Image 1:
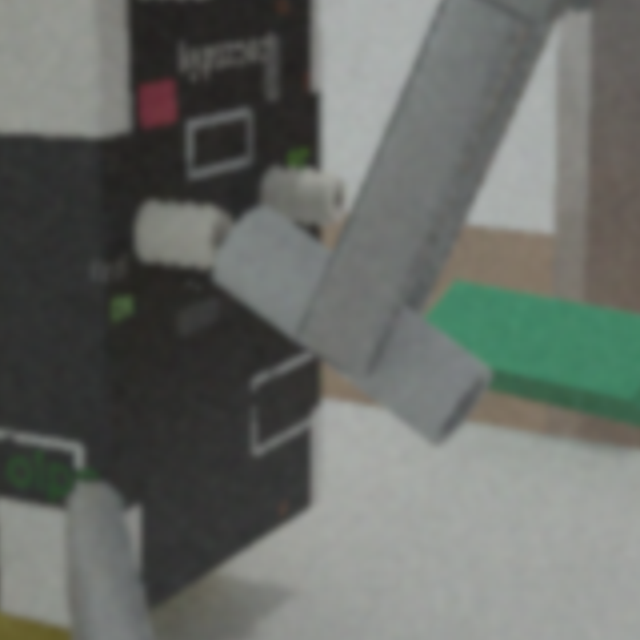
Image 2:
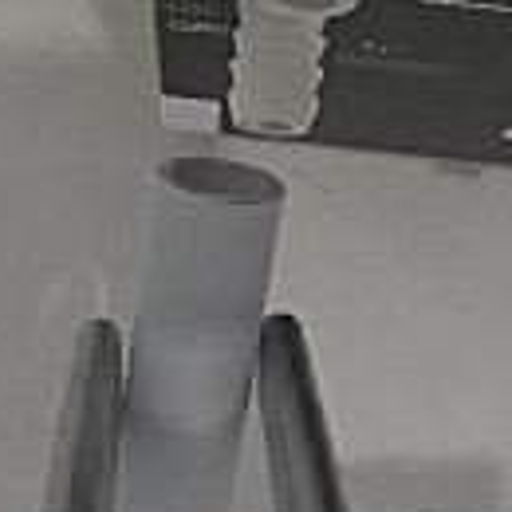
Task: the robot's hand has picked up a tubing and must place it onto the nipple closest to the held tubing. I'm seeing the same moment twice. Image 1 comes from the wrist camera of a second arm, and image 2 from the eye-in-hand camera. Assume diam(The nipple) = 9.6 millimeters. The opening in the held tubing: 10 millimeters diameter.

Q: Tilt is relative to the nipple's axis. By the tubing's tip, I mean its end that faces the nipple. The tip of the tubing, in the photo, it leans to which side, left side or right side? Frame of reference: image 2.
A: right
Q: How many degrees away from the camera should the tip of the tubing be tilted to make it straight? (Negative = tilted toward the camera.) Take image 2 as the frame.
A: 29°
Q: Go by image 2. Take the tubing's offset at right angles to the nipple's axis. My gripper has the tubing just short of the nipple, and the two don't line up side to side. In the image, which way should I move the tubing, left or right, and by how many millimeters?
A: Right, 4 mm
